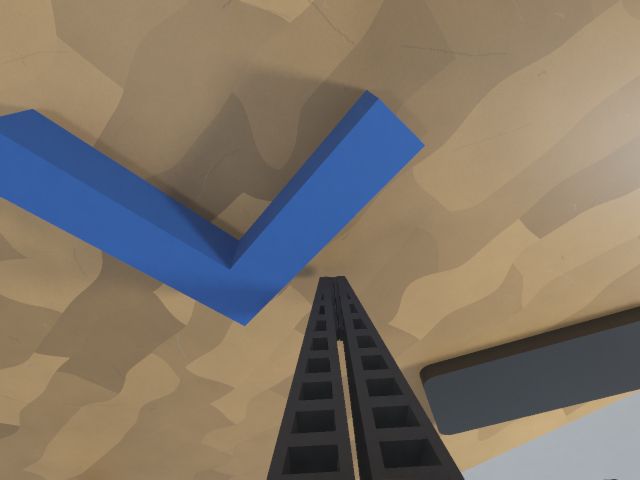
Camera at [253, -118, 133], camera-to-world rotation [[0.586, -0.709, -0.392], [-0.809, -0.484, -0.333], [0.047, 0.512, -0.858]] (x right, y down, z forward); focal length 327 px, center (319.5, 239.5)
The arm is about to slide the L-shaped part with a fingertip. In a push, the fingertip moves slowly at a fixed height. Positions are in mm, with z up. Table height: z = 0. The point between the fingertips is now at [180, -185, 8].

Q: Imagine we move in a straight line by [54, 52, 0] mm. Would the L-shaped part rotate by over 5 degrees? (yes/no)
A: yes

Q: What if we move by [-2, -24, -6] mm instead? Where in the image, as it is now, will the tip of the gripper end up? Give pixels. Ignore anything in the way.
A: [366, 296]
